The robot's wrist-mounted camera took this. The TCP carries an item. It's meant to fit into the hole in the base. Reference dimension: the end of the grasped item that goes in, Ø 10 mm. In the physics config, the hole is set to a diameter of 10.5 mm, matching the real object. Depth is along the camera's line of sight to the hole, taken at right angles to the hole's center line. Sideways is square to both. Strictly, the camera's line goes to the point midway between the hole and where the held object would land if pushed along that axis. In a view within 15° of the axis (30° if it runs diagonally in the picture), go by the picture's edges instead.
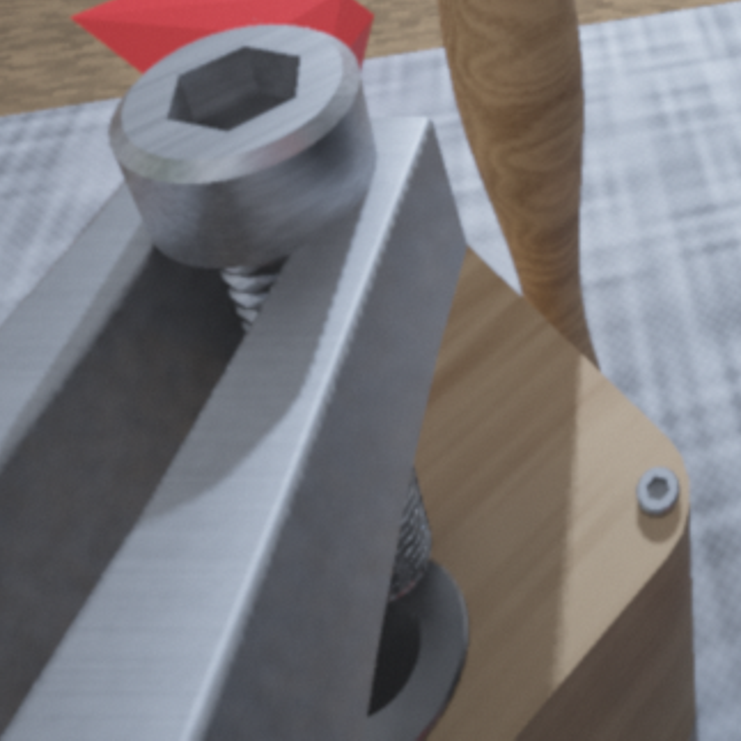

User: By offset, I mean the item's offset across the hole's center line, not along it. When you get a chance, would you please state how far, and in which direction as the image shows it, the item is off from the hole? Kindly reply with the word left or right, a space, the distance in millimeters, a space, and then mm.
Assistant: right 5.0 mm
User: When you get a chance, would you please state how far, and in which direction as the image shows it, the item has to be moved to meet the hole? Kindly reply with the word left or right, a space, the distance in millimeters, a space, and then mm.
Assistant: left 5.0 mm
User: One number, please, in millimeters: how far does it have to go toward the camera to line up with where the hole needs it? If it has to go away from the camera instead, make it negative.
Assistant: +6.4 mm
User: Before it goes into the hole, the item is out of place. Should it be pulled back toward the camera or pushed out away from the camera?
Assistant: Pulled back
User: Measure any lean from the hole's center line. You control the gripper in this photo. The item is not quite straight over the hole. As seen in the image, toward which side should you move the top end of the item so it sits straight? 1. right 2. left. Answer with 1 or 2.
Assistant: 2
